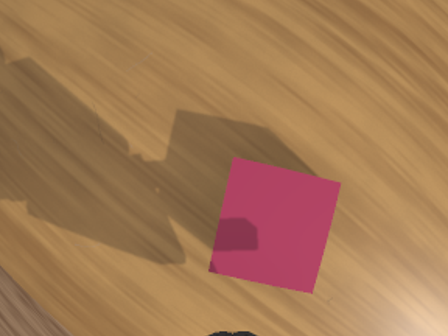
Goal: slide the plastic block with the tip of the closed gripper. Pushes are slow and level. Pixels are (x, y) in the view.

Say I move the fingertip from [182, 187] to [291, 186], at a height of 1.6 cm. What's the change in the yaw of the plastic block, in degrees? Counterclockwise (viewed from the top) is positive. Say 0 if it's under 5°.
-56
